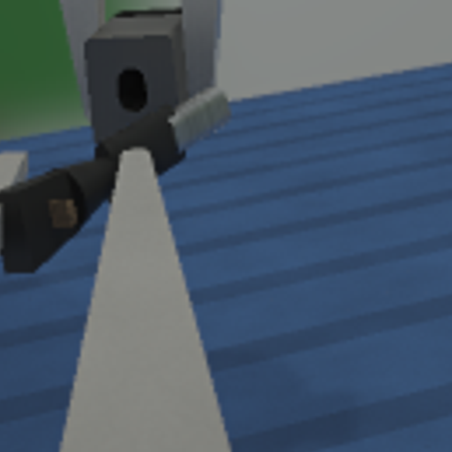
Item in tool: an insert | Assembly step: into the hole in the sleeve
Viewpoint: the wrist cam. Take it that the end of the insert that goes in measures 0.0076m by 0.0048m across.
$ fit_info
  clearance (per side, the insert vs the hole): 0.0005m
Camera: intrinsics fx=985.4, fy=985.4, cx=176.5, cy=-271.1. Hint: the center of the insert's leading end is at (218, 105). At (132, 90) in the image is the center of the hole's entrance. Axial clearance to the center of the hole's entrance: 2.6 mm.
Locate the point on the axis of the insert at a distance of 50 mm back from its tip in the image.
(57, 204)
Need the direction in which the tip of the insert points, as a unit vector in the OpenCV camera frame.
[0.54, 0.01, 0.84]
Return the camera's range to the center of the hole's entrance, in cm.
21.6 cm
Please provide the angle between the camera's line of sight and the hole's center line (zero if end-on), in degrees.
23°
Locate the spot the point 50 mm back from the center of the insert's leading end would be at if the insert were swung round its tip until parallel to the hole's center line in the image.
(158, 217)
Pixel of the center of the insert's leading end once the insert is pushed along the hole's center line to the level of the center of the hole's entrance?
(221, 100)
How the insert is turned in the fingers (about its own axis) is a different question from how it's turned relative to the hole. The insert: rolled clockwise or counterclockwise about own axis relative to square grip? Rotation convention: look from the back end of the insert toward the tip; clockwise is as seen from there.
counterclockwise
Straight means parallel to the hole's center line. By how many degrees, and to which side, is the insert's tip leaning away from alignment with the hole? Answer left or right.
20 degrees, right
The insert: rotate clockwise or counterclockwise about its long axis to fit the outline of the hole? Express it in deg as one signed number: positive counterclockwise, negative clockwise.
-11
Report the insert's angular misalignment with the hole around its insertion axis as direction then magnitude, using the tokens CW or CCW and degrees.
CCW 11
